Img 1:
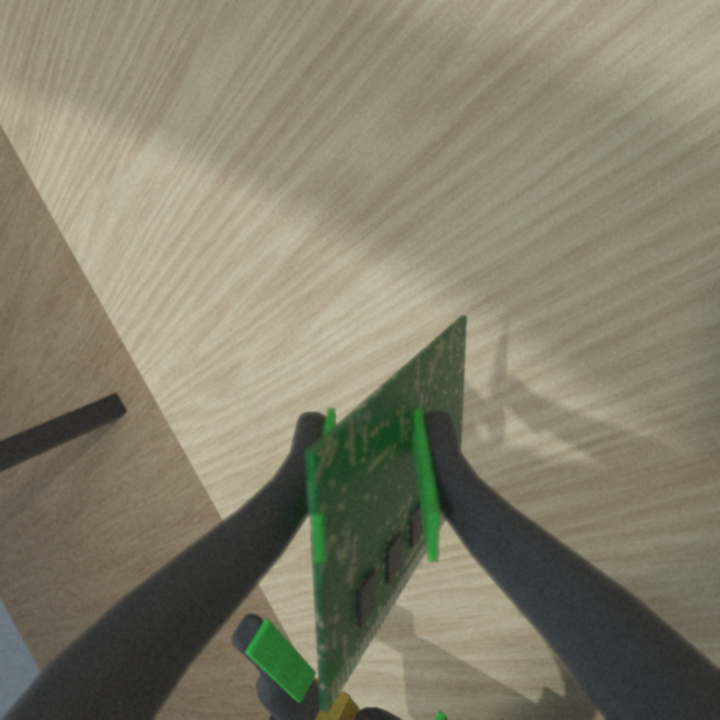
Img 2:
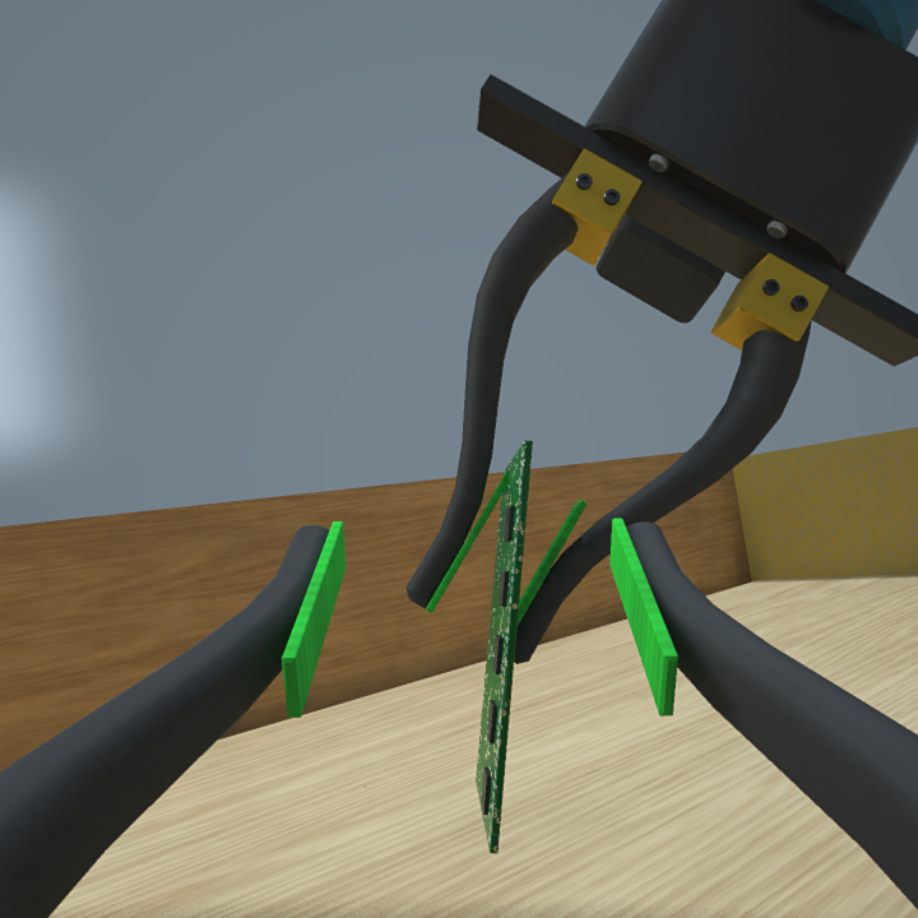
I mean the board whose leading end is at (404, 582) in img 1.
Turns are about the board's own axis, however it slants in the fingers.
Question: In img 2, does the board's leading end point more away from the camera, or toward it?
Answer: toward
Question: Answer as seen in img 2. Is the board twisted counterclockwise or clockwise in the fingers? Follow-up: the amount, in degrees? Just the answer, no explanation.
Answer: 25° counterclockwise
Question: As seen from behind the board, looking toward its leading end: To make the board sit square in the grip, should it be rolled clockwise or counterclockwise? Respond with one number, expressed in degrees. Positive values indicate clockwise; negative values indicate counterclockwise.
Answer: -25
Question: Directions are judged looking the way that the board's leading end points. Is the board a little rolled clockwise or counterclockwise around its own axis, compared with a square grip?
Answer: clockwise
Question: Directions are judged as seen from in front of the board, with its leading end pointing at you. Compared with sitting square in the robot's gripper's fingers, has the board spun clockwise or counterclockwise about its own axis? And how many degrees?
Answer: 25° counterclockwise
